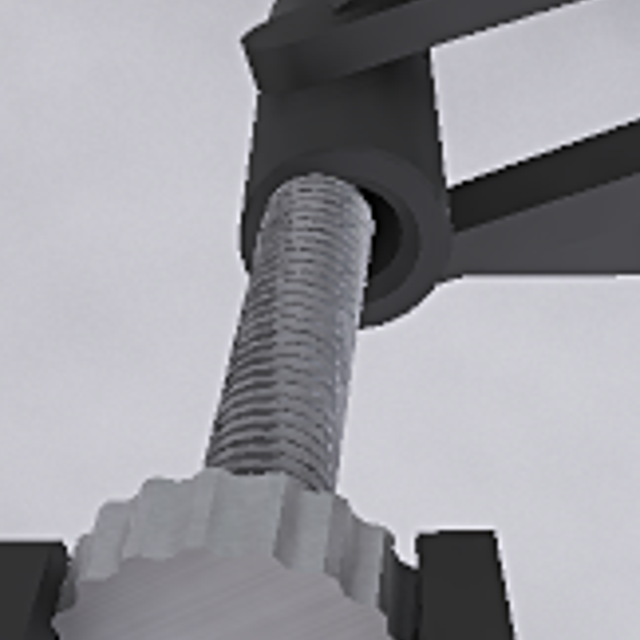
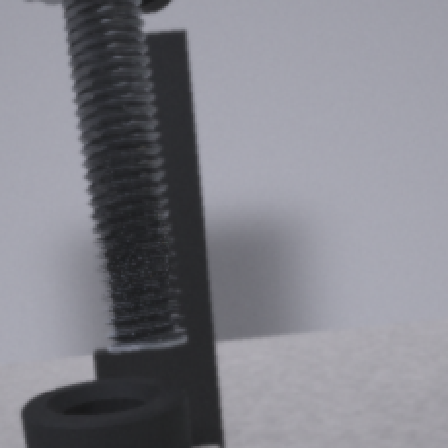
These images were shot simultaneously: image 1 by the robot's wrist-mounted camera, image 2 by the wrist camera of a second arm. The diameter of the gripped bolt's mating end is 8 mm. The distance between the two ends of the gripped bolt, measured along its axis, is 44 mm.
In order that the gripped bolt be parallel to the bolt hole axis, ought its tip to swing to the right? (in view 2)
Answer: no
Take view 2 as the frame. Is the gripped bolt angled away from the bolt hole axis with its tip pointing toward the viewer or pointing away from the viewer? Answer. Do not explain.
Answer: toward
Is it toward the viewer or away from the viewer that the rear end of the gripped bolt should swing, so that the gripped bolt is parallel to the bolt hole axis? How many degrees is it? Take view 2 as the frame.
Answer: 6.5° toward
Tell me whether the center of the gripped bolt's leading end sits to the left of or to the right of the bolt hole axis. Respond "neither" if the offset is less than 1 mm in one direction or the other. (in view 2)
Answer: right
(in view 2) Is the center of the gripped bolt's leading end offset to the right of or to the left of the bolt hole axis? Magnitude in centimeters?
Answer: 0.49 cm right
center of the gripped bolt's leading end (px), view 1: [319, 219]
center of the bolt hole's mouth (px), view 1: [345, 243]
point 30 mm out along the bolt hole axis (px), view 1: [344, 482]
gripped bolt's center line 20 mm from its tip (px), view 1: [286, 391]
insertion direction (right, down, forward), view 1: [-0.03, -0.53, 0.85]
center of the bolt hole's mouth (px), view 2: [103, 397]
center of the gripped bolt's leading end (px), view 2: [148, 346]
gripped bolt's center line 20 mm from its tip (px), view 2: [119, 141]
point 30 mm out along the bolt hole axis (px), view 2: [72, 85]
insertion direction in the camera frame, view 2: [0.08, 0.97, 0.23]
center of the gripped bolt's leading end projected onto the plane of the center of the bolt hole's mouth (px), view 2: [152, 392]
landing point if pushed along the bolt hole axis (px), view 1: [320, 190]
